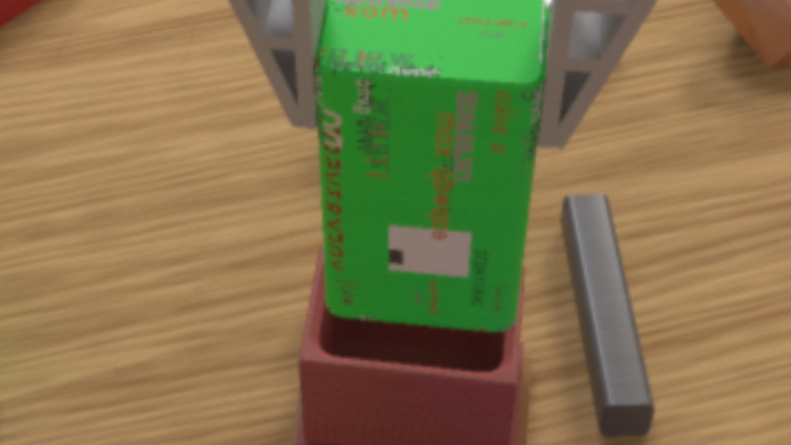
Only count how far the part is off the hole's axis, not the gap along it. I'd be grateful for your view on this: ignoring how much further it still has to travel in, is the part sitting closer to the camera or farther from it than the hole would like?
closer

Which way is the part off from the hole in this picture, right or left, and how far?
Right, 1.9 mm

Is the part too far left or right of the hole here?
right

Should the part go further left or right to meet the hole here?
left
